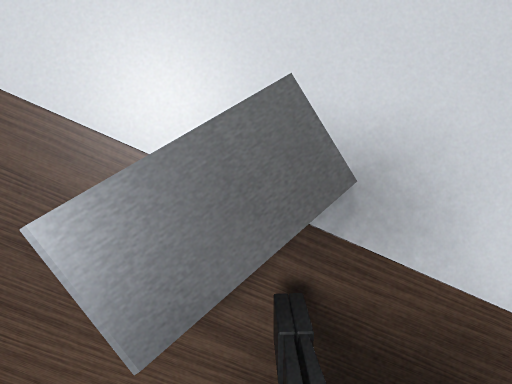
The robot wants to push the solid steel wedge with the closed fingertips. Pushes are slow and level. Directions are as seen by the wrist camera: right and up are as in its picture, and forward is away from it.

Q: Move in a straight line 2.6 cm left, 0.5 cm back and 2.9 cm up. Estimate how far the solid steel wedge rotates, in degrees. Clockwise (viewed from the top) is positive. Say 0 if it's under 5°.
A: 0

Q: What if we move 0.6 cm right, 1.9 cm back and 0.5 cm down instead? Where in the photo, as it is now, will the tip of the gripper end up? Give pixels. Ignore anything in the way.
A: (312, 355)

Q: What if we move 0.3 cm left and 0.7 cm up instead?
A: (281, 298)
